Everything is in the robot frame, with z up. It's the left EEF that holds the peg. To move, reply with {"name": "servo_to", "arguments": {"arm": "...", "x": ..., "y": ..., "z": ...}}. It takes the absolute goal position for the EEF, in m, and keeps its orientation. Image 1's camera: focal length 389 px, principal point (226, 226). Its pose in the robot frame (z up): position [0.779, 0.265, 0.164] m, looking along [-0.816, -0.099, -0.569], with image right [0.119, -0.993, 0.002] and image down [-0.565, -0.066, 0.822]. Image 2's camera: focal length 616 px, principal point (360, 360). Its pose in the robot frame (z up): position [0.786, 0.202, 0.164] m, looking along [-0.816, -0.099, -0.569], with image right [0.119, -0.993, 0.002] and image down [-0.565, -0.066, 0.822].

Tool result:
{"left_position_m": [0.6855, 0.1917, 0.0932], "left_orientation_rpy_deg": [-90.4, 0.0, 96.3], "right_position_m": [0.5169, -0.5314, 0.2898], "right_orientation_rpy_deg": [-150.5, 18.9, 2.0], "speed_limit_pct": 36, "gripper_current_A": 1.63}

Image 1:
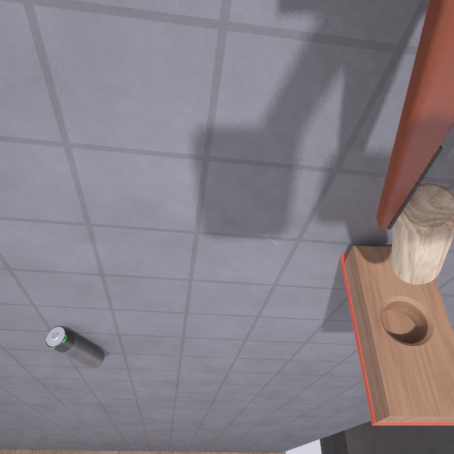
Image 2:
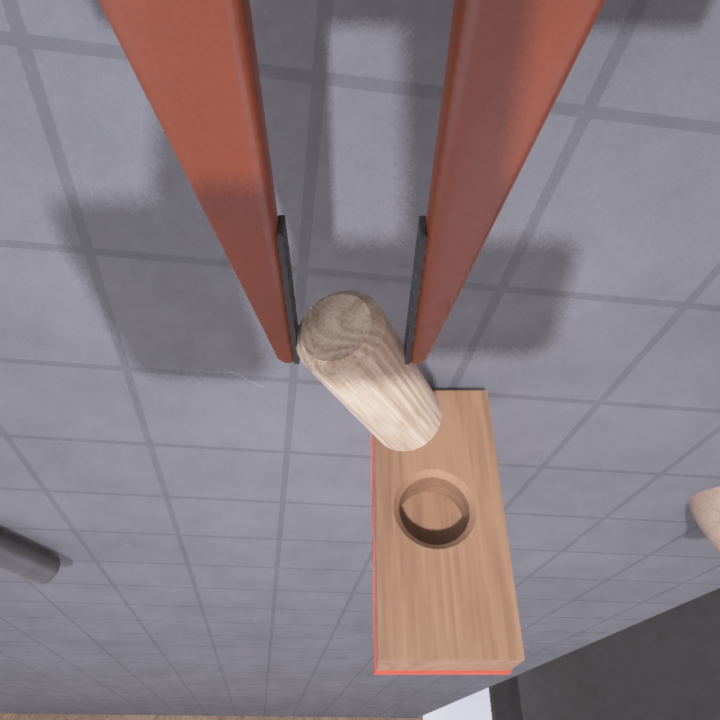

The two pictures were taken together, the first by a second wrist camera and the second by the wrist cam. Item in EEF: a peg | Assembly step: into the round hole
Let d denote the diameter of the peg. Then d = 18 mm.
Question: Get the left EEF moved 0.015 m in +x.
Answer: {"name": "servo_to", "arguments": {"arm": "left", "x": 0.7005, "y": 0.1917, "z": 0.0932}}
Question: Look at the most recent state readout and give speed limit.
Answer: 36%
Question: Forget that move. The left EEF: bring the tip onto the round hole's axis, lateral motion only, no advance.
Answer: {"name": "servo_to", "arguments": {"arm": "left", "x": 0.6867, "y": 0.1809, "z": 0.1004}}
